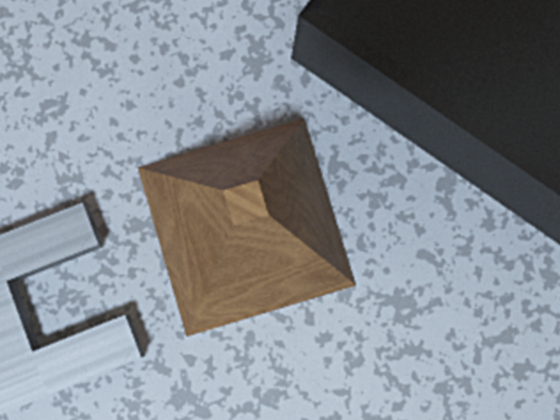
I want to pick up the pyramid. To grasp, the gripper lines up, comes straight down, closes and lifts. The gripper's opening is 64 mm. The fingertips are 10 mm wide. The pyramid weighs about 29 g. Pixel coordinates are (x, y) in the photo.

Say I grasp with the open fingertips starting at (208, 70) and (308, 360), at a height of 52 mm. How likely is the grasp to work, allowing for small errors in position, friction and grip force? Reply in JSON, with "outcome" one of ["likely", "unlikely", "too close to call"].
{"outcome": "likely"}
